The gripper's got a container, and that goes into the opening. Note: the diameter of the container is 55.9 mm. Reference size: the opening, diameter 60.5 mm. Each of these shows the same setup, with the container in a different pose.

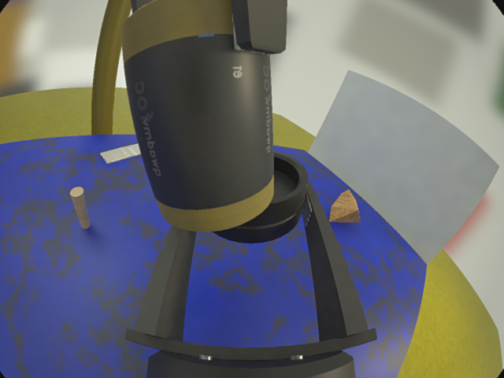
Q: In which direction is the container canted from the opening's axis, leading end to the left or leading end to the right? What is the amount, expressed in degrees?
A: right, 3°

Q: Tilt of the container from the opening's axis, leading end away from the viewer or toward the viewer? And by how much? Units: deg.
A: toward, 3°

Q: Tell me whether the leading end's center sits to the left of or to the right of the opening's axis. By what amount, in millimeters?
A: left, 19.9 mm

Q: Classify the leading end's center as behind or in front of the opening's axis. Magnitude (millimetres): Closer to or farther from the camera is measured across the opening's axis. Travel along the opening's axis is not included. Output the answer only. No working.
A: in front, 28.4 mm

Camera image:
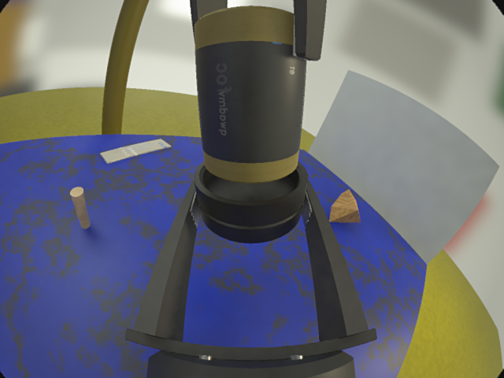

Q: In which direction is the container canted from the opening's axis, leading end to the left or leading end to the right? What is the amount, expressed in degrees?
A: 0°

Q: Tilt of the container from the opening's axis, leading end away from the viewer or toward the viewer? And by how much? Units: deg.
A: 0°

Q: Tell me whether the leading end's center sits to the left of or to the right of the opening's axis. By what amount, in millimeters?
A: 0.0 mm

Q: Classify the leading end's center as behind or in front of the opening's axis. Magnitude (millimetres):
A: 0.0 mm

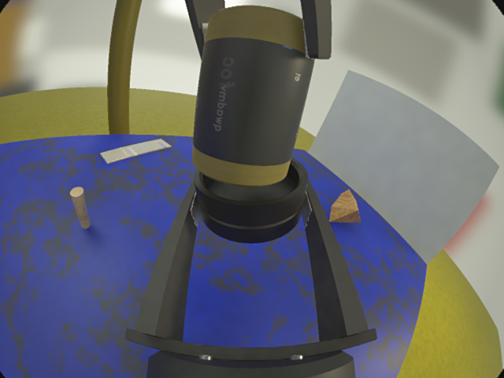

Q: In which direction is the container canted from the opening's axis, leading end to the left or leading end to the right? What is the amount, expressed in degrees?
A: left, 10°

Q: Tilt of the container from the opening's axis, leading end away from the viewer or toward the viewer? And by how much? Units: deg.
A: toward, 3°

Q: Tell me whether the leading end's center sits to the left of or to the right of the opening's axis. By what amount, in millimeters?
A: left, 6.7 mm

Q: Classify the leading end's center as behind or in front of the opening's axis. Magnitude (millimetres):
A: in front, 3.8 mm

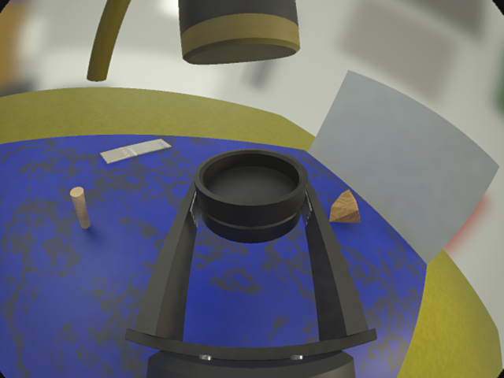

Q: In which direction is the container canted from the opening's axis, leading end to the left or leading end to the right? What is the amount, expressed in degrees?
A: right, 4°

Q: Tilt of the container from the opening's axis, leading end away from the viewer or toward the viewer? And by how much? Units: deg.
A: toward, 4°

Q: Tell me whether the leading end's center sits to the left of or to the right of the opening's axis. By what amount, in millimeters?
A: left, 4.6 mm

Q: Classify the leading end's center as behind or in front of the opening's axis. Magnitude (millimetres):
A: in front, 5.6 mm

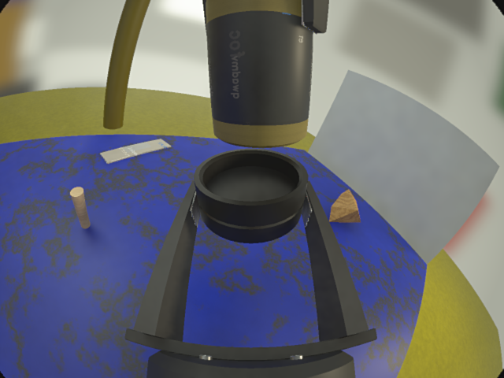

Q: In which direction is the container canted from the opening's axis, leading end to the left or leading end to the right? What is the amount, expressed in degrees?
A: right, 1°

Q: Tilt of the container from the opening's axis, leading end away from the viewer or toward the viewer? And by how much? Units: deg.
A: away, 2°

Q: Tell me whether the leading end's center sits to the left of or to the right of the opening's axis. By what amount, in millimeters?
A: right, 5.4 mm

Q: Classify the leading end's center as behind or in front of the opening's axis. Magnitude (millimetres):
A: behind, 8.1 mm

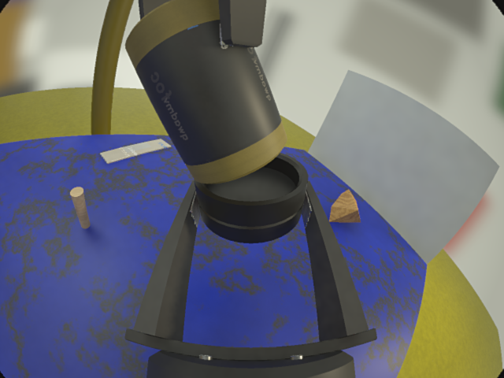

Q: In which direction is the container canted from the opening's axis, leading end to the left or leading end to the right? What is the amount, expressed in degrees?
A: right, 21°

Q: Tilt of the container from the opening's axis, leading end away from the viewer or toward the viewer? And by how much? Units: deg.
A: toward, 1°

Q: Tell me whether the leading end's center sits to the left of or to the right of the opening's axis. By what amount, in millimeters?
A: left, 6.7 mm

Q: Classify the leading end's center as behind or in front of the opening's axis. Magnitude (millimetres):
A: in front, 7.4 mm

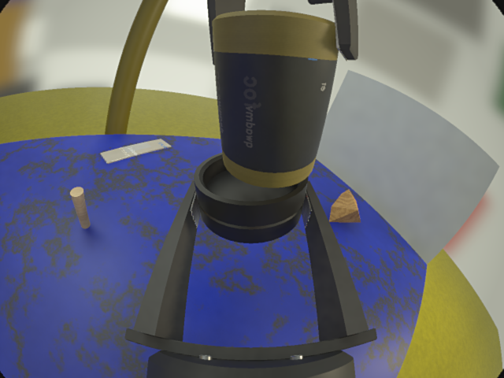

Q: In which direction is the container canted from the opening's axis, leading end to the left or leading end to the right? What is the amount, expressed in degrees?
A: left, 1°

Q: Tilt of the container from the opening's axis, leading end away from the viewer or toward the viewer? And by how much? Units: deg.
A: away, 12°

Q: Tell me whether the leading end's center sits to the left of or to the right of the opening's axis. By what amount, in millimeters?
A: right, 10.7 mm

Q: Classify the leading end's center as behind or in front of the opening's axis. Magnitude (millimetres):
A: behind, 3.5 mm

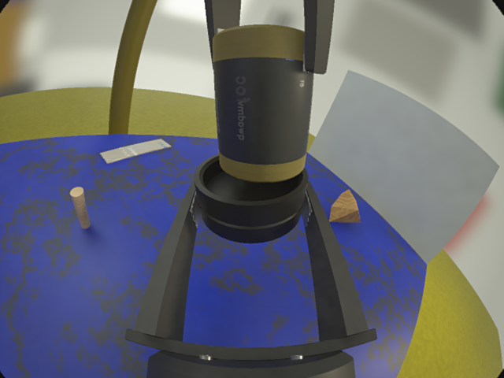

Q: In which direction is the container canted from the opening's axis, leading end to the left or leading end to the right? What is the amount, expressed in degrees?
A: 0°

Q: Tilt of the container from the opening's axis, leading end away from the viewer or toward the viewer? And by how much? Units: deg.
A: 0°

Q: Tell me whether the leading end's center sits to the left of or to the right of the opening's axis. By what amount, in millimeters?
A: right, 7.1 mm

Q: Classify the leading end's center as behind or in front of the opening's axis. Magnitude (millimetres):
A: behind, 10.0 mm
